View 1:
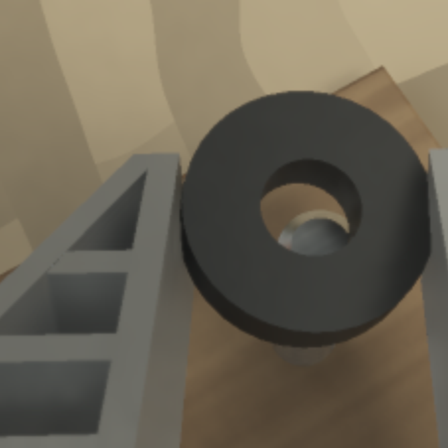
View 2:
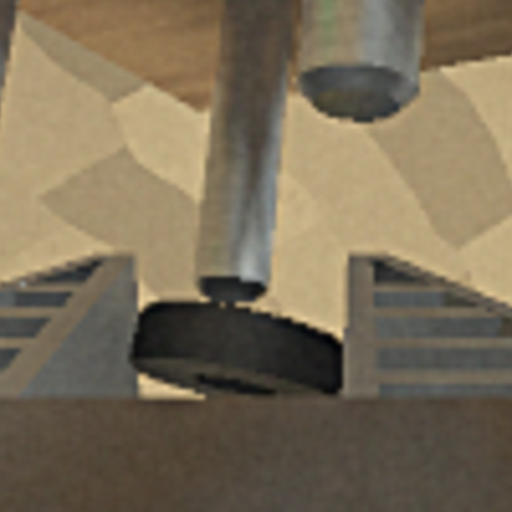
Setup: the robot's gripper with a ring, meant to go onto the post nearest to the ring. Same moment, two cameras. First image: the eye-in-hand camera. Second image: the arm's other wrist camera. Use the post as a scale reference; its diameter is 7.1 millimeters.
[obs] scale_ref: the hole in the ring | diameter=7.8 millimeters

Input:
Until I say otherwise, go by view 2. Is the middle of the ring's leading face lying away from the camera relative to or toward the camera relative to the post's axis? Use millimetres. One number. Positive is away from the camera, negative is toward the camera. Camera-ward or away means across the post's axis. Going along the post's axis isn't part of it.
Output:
0.4
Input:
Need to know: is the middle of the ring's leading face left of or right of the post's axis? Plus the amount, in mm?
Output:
right, 1.8 mm
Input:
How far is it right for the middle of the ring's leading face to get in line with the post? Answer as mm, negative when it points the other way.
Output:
-1.8
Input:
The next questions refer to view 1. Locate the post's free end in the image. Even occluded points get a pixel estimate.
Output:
(321, 246)
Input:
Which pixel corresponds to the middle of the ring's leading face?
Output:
(300, 229)
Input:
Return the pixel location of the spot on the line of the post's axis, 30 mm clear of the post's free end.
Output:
(355, 81)
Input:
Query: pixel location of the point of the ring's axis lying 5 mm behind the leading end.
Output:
(311, 206)
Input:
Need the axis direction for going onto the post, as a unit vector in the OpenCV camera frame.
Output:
[-0.09, 0.35, 0.93]
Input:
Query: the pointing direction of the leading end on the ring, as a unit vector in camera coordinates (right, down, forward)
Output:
[-0.20, 0.36, 0.91]
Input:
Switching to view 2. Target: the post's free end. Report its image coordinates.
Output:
(229, 297)
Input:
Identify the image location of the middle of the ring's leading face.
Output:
(246, 330)
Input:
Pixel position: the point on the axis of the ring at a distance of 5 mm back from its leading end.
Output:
(234, 385)
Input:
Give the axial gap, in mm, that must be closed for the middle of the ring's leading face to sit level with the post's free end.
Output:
2.7 mm
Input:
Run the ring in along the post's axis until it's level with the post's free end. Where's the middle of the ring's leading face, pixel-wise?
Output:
(249, 300)
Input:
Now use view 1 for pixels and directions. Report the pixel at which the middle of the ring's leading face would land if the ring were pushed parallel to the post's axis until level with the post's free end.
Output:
(299, 239)
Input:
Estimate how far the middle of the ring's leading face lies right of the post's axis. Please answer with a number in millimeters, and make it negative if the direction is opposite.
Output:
-1.9
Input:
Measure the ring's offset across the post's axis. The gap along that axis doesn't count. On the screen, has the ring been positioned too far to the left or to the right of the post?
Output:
It has been positioned too far to the left.
